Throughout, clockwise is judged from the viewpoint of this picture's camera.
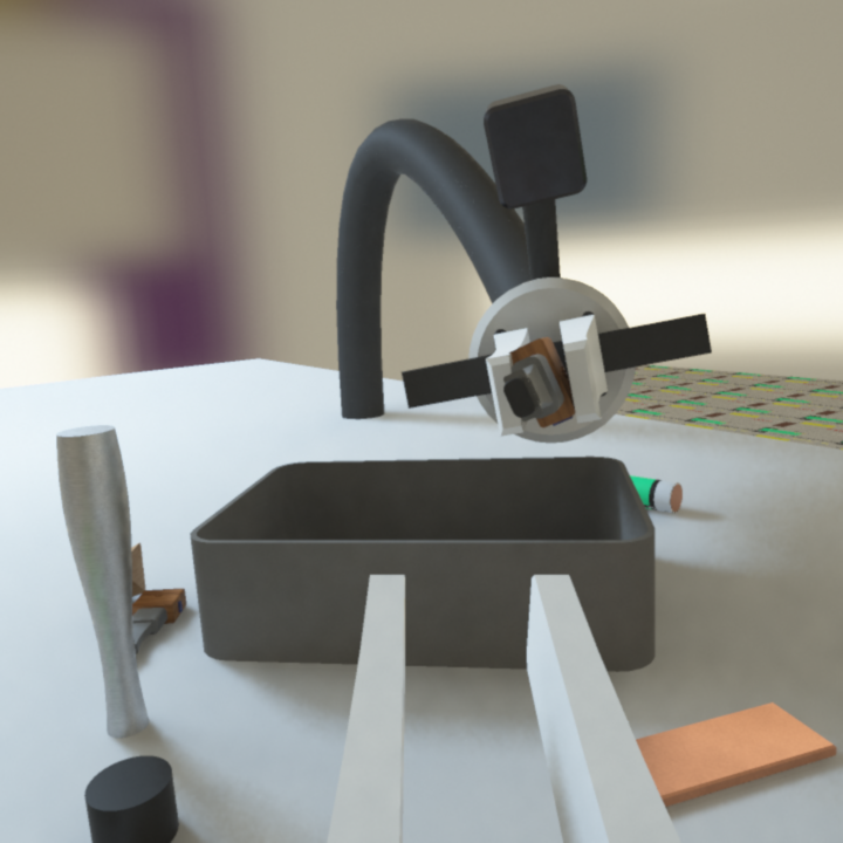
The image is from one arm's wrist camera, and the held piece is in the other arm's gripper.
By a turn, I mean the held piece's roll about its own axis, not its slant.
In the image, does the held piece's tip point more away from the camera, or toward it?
Toward

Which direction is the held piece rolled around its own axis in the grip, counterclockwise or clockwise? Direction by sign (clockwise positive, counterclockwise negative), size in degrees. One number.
-14

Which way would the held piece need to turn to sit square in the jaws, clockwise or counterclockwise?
Clockwise
